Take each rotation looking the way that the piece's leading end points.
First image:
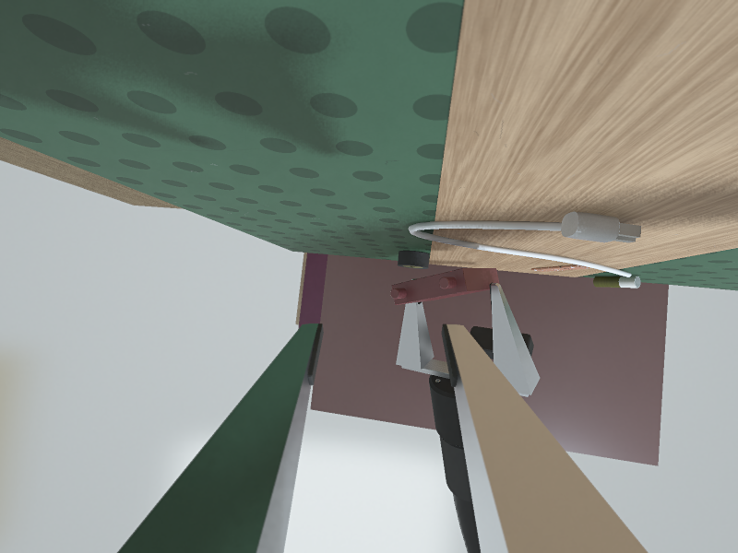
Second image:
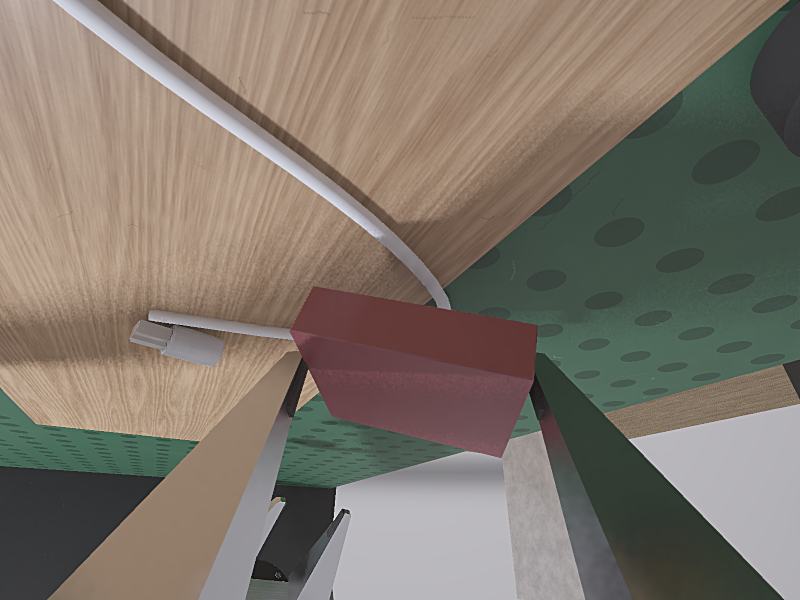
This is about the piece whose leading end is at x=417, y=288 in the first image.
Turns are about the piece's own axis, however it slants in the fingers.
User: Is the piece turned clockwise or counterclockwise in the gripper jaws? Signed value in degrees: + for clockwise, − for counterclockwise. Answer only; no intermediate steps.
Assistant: 14
